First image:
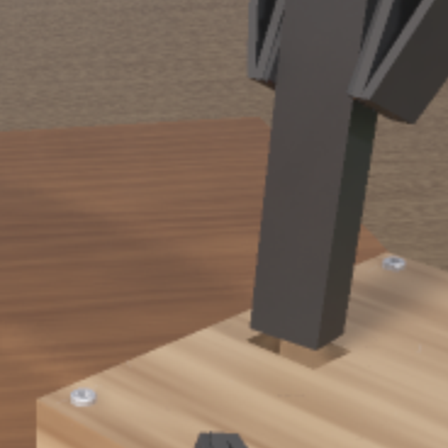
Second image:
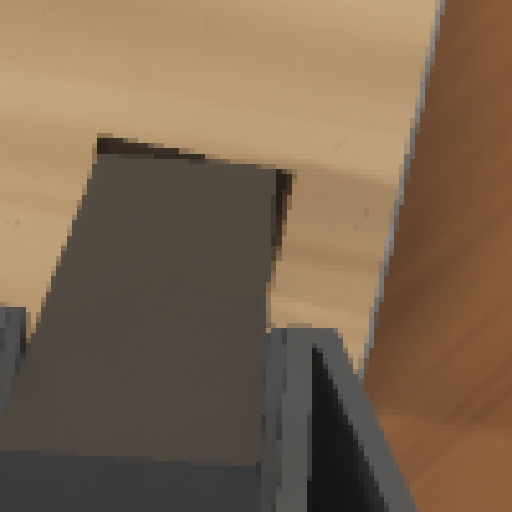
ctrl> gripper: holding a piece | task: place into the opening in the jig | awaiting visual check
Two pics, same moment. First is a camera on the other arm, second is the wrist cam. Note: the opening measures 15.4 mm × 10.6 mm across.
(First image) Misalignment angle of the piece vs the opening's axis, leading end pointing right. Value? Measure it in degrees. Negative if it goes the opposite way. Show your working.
Leading end at (296, 331)
50 mm back along its center line: (335, 31)
If it were straight, that would be at (335, 31)
The difference has a component of 0.0 px right
At about 6.81 px/mm, that's 0.0 / 6.81 = 0.0 mm
Its back end leans asin(0.0 / 50) = 0° that way
Answer: 0
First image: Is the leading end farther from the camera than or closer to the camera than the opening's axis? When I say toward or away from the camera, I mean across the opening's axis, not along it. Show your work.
The first image: leading end at (296, 331), opening at (297, 345)
The second image: leading end at (184, 215), opening at (185, 218)
Let g be the gap along the axis, d the offset away from the first image's camera, and s the offset to the right in the first image
s ≈ -0.6 mm
In the first image it looks 2.5 mm out along the axis: 0.9 g + 0.43 d = 2.5
In the second image it looks -0.2 mm out along the axis: 0.29 g + 0.76 d + 0.58 s = -0.2
Solving: g = 3.3 mm, d = -1.1 mm
Answer: closer
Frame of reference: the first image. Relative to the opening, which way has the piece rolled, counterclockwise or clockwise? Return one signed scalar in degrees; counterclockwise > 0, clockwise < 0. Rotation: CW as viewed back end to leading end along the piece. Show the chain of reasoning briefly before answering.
Across its leading end, its midline runs from (263, 320) to (330, 342)
Matched to the opening, that would run from (266, 319) to (327, 344)
So it's rolled about 7° counterclockwise
Answer: 7
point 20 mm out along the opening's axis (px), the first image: (312, 238)
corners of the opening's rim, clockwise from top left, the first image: (244, 340), (283, 323), (352, 351), (313, 369)
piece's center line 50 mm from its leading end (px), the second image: (133, 474)
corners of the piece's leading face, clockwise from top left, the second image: (98, 153), (276, 166), (269, 275), (94, 263)
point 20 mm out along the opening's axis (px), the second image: (169, 300)
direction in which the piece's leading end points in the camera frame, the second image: [-0.02, -0.42, 0.91]
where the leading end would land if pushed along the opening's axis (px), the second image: (187, 203)
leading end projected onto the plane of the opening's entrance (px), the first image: (293, 348)
